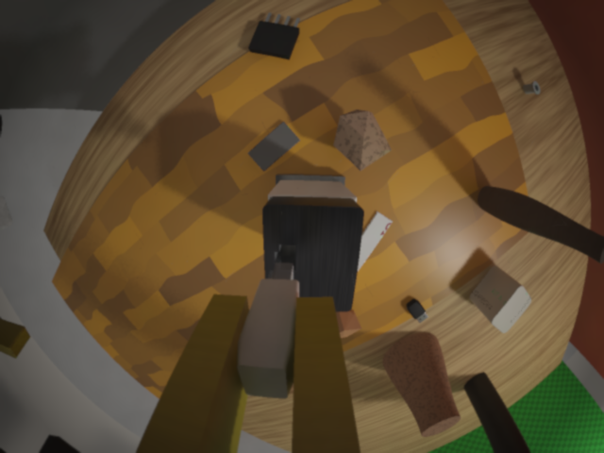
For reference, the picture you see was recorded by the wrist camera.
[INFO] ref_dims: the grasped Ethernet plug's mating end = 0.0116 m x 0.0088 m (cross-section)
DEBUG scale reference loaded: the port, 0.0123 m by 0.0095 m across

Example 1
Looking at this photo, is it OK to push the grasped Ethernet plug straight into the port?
Yes. It's lined up and straight, so push it straight in.
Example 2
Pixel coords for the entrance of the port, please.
(287, 257)
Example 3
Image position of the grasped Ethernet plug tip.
(284, 275)
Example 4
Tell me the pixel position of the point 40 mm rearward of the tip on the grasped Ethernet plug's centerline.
(269, 355)
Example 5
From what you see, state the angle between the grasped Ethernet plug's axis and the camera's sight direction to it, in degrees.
31 deg
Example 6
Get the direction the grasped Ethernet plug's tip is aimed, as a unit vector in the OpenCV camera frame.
[0.04, -0.31, 0.95]
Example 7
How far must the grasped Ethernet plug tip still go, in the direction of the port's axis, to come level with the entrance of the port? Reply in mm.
16 mm
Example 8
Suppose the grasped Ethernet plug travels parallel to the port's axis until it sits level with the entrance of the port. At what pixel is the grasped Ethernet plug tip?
(287, 257)
